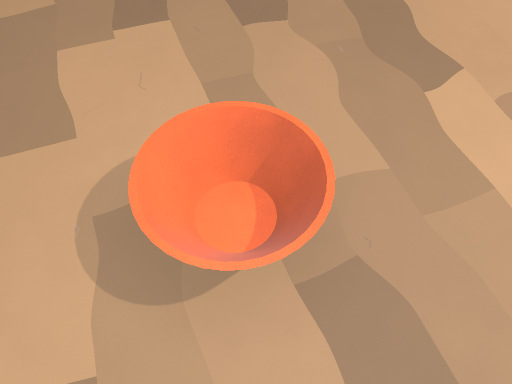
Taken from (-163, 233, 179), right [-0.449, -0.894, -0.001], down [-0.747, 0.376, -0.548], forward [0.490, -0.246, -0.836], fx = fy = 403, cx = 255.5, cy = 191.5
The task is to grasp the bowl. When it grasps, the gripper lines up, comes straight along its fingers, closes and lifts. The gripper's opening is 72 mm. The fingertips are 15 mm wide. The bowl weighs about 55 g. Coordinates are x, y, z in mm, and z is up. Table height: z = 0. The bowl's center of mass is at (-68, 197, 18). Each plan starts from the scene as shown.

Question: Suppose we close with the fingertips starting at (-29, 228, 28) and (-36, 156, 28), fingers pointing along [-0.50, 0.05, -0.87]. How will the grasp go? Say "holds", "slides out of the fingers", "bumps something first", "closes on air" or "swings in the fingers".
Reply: slides out of the fingers

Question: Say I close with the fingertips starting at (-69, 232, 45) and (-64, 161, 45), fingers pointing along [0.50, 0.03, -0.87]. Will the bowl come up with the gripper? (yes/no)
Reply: no
